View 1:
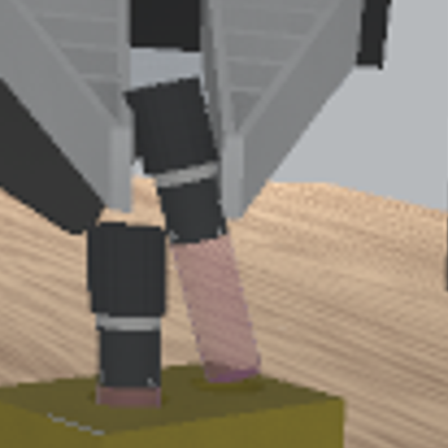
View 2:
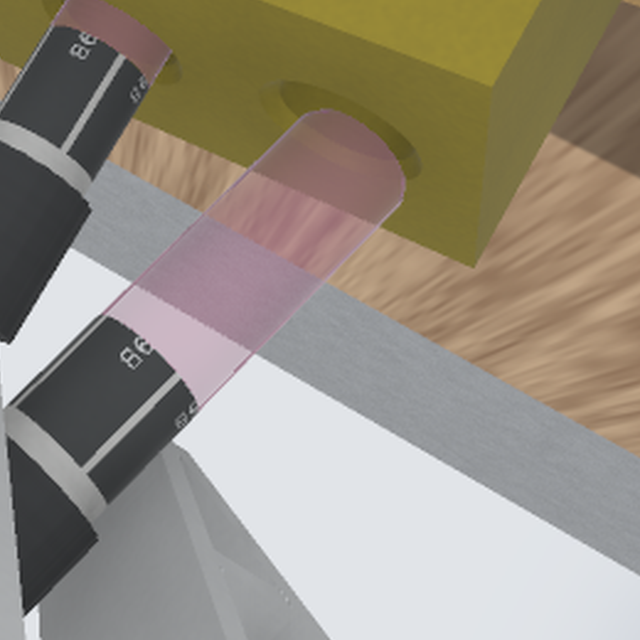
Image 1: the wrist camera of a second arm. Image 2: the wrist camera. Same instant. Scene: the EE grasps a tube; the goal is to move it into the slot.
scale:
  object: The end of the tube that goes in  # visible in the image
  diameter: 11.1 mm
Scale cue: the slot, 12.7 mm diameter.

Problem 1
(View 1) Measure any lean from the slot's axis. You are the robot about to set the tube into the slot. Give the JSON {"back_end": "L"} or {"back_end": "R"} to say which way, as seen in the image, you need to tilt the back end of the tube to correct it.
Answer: {"back_end": "R"}
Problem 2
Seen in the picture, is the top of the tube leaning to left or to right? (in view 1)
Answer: left
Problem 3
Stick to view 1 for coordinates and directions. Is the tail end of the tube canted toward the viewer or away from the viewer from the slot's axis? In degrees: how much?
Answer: 0°
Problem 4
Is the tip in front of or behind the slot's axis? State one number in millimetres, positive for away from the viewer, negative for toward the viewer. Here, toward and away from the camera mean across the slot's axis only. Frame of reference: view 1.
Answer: 2.0
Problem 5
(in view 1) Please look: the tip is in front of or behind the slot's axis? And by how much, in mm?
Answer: 2.0 mm behind
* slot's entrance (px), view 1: (227, 385)
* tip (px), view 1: (234, 375)
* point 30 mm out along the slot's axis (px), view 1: (229, 222)
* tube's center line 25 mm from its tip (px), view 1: (201, 244)
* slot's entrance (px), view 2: (338, 131)
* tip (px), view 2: (356, 154)
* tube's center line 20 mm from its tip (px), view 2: (197, 314)
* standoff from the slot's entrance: 1.5 mm
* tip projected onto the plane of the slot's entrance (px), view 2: (364, 140)
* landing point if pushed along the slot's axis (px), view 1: (234, 383)
